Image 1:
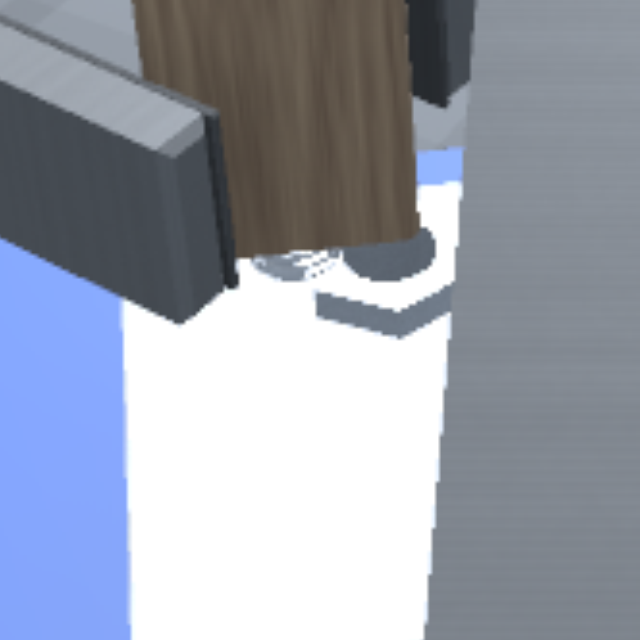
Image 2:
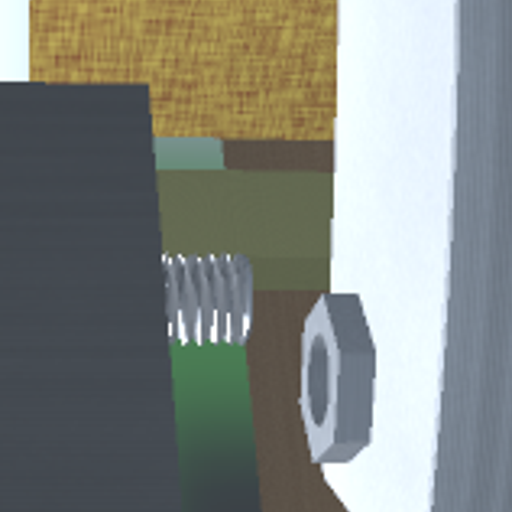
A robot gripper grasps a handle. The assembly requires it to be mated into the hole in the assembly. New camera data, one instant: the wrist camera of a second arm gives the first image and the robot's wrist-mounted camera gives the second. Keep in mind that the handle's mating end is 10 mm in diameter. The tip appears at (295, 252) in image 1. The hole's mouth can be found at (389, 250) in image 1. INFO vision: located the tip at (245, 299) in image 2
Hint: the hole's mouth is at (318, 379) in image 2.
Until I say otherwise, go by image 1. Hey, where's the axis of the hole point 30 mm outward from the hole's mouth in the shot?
(375, 40)

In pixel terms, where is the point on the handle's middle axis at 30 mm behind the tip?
(272, 28)

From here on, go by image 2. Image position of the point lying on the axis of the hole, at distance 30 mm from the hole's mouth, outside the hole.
(64, 379)

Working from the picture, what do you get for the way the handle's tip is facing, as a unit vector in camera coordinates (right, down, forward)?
[1.00, 0.01, 0.04]

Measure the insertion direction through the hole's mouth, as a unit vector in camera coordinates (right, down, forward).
[1.00, 0.01, 0.04]

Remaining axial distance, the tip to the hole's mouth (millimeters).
11 mm

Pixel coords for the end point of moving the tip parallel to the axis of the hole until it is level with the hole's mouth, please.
(345, 300)

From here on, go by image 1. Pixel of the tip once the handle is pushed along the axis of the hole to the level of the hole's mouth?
(303, 328)

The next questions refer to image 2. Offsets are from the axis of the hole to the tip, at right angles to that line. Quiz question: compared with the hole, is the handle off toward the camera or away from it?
Toward it

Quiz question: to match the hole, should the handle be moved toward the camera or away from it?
Away from it

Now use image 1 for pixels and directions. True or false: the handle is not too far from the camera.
True

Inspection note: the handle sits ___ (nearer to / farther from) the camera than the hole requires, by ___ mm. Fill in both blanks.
Nearer to, 12 mm
